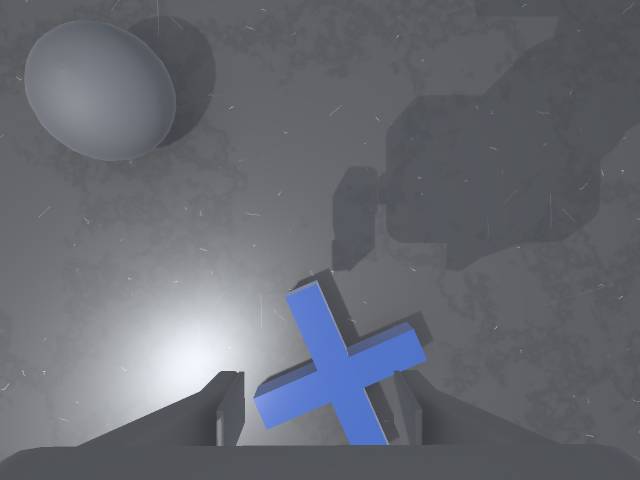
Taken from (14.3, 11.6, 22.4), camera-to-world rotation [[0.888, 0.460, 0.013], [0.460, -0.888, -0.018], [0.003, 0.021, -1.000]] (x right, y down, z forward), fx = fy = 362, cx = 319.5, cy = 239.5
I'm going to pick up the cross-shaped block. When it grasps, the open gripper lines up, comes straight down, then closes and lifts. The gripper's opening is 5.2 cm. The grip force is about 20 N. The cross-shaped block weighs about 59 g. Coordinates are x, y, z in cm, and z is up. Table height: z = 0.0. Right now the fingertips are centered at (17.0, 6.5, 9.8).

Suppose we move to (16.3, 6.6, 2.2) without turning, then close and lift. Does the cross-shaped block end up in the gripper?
No
